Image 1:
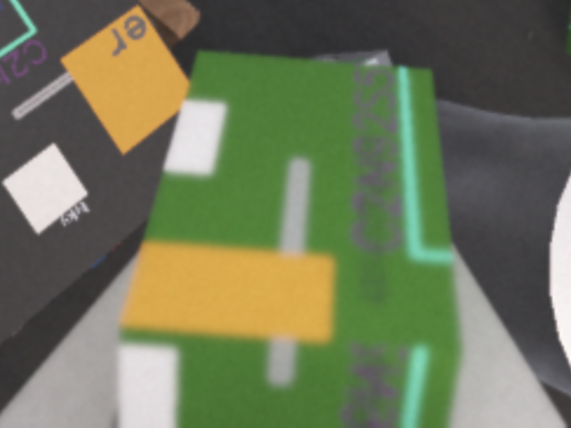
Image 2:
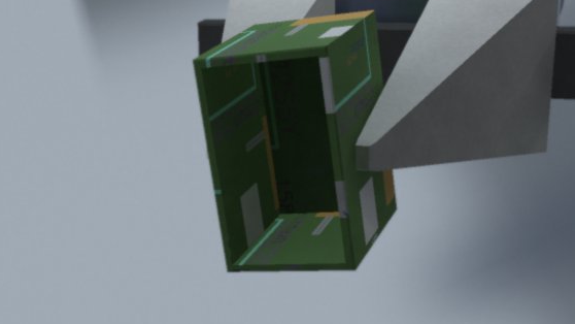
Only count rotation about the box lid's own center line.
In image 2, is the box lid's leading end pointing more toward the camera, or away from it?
toward
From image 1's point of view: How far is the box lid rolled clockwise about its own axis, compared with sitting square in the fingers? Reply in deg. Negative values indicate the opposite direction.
8
